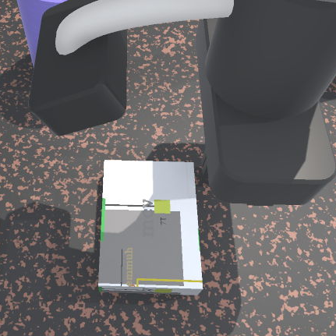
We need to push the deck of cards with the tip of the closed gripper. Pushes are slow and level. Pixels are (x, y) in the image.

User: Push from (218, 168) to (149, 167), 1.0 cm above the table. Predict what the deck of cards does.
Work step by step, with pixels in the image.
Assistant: In the image, it goes mostly left.
The center of mass is at (148, 224).
The push's line passes above the center of mass.
Pushing left, above the center of mass, turns it counterclockwise.
Answer: It slides, and turns counterclockwise by about 35° (seen from above).
